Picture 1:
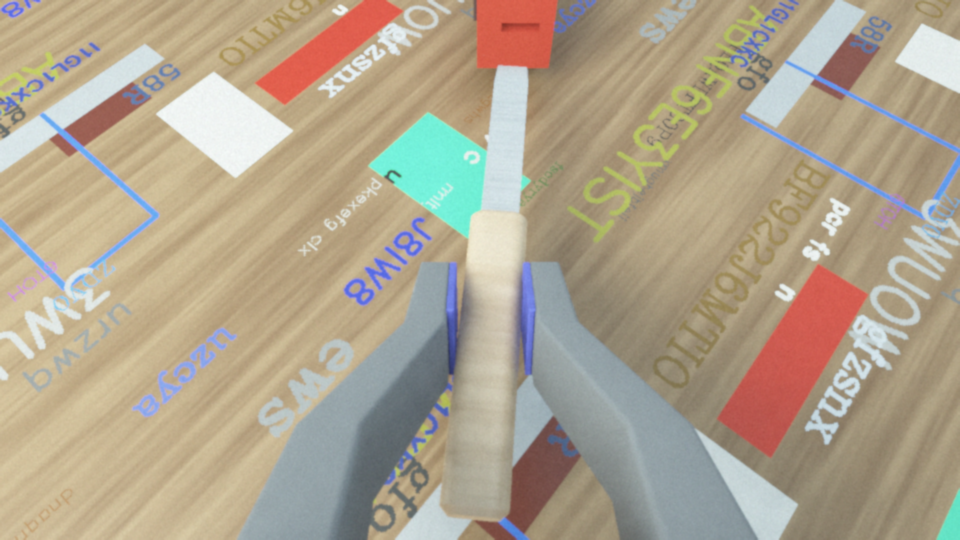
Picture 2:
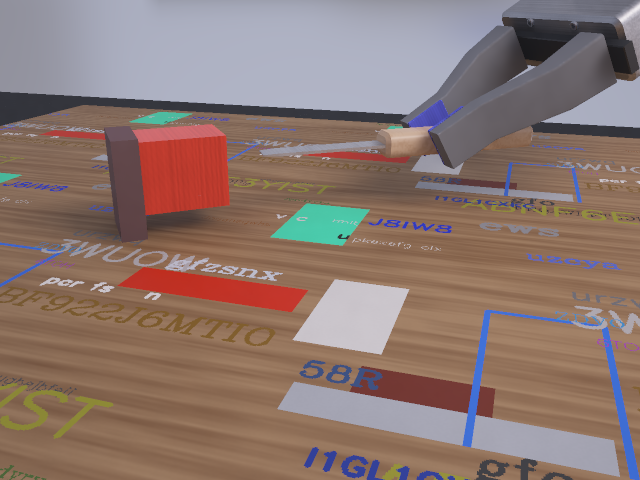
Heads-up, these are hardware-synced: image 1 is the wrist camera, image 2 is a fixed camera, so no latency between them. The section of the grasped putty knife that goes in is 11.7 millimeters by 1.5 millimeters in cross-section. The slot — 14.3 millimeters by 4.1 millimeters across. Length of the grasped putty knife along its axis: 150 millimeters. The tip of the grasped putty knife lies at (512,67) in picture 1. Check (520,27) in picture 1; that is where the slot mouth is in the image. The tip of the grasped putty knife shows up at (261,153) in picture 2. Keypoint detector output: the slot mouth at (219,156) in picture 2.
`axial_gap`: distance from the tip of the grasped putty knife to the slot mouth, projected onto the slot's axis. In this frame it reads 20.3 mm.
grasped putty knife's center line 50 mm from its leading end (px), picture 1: (502,182)
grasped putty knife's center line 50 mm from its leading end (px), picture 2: (356,146)
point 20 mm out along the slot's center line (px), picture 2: (258,152)
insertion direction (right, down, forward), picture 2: [-0.93, 0.13, -0.35]
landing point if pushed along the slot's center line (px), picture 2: (220,157)
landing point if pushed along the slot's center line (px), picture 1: (511,26)
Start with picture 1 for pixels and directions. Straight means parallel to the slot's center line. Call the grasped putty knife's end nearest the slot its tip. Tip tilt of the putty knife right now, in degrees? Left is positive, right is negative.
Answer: -5°
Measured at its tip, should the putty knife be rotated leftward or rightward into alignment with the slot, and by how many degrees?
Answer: Leftward, 5°
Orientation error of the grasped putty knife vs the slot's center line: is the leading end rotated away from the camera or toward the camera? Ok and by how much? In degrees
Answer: away, 1°
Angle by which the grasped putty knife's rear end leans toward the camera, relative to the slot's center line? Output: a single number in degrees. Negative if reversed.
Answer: 1
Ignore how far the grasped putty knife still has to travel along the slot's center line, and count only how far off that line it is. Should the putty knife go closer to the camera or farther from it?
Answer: Farther
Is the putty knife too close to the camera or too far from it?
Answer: Too close
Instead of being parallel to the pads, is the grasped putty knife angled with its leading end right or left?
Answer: right
